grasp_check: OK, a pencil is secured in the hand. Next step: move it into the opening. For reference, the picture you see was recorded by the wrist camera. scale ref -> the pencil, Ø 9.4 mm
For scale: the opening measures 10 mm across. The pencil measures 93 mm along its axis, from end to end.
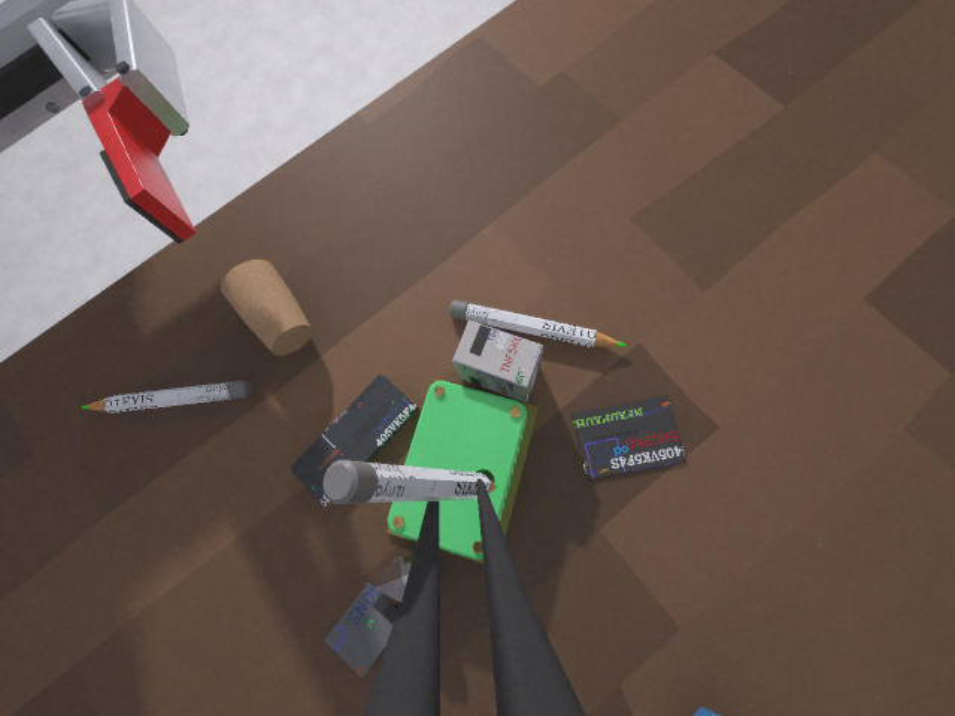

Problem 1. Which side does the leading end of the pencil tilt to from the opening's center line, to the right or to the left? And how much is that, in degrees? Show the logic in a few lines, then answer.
Leading end at (495, 486)
50 mm back along its center line: (432, 484)
If it were straight, that would be at (488, 485)
The difference has a component of 56.7 px to the left
At about 3.44 px/mm, that's 56.7 / 3.44 = 16.5 mm
Its back end leans asin(16.5 / 50) = 19° that way, so its leading end points to the right
Answer: Right, 19°

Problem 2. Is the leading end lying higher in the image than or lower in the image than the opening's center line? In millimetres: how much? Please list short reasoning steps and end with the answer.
Leading end at (495, 486), opening at (483, 480)
Gap along the axis ≈ 24.9 mm
Pushed straight in, it lands at (498, 487)
Its miss has a component of 6.5 px toward the bottom of the picture
Scale that way ≈ 2.38 px/mm
Offset = 6.5 / 2.38 = 2.7 mm
Answer: Lower, 2.7 mm

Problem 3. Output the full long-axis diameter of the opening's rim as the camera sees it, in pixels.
24 px

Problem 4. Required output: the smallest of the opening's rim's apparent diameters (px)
23 px

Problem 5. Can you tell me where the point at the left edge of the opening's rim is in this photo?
(471, 480)

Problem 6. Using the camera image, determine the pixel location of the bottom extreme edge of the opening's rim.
(483, 492)

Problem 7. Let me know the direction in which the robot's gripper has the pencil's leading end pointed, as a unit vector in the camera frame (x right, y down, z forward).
[0.40, 0.24, 0.88]

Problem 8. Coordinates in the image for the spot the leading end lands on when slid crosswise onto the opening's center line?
(478, 479)
